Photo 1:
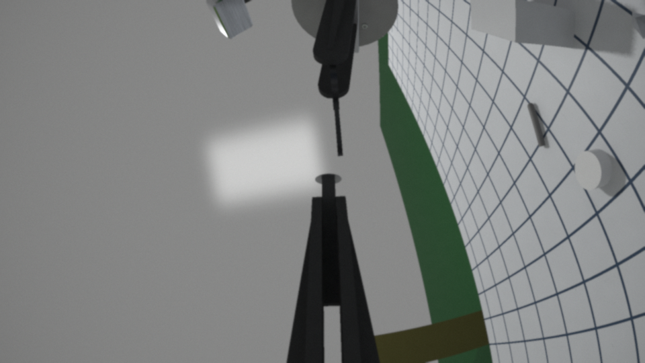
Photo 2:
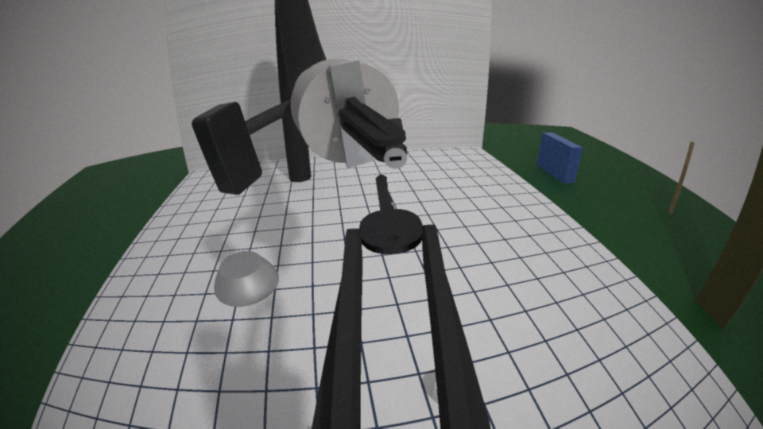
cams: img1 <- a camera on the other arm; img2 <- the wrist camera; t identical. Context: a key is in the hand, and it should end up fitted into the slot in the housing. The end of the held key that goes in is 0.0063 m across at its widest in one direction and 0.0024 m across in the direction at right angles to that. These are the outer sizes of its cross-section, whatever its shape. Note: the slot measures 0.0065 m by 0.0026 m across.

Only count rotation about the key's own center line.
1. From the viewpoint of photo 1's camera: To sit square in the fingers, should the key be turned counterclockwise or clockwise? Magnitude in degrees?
0 degrees
